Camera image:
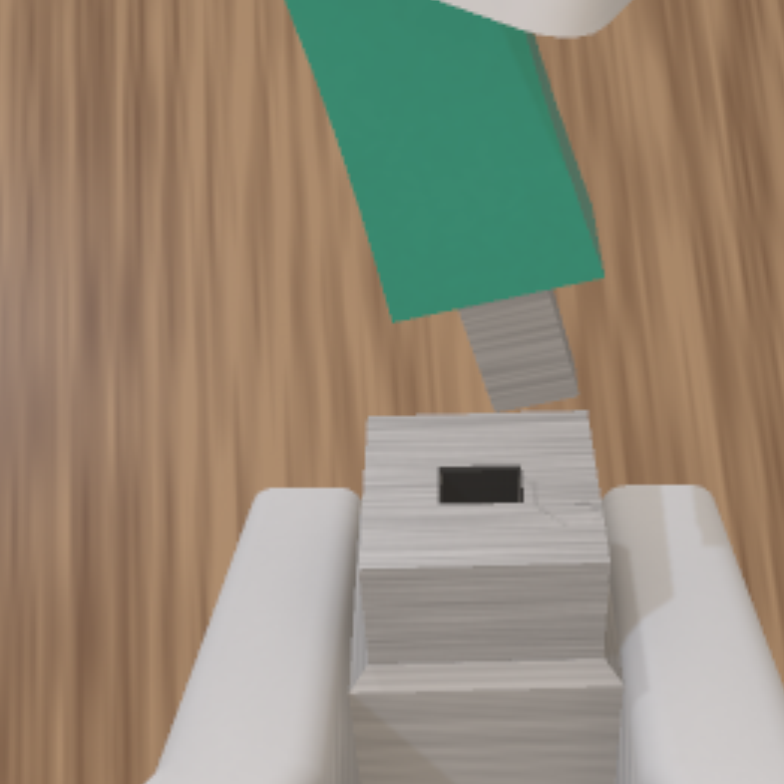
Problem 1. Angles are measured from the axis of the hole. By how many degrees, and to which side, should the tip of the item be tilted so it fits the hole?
14° to the left

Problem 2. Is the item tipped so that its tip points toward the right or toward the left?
Its tip points toward the right.

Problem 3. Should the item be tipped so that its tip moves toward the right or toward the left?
Its tip should move toward the left.

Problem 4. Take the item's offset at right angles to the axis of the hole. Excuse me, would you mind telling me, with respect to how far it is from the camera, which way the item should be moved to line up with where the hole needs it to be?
Farther from the camera

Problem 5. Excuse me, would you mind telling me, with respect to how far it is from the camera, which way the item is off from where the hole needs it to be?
Too near the camera

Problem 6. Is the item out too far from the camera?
No

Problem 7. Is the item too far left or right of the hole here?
right

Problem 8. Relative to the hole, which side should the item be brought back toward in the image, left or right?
Left

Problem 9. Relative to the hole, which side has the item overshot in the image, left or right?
Right

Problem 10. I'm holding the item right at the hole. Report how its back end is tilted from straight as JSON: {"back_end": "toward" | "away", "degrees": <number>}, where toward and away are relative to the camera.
{"back_end": "toward", "degrees": 2}

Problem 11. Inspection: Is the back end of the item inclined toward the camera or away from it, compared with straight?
The back end is inclined 2° toward the camera.
